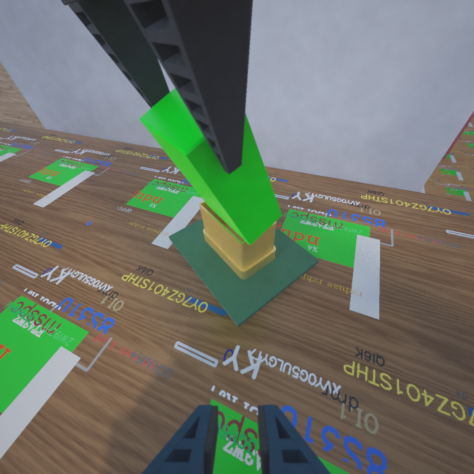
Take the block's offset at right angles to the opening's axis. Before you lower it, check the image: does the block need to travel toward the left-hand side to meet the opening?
Yes

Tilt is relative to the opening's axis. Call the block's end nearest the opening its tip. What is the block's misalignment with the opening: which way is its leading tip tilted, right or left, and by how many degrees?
Right, 18 degrees

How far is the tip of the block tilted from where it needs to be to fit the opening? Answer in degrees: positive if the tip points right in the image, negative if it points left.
+18°

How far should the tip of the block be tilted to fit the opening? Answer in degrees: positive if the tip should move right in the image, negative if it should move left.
-18°

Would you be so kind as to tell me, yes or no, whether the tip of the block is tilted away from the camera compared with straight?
Yes

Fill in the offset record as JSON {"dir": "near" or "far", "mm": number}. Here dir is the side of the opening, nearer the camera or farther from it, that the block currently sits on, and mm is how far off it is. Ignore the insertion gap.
{"dir": "near", "mm": 7.4}

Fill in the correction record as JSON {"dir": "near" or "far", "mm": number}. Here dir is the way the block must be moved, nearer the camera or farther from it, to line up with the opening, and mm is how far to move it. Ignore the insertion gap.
{"dir": "far", "mm": 7.4}
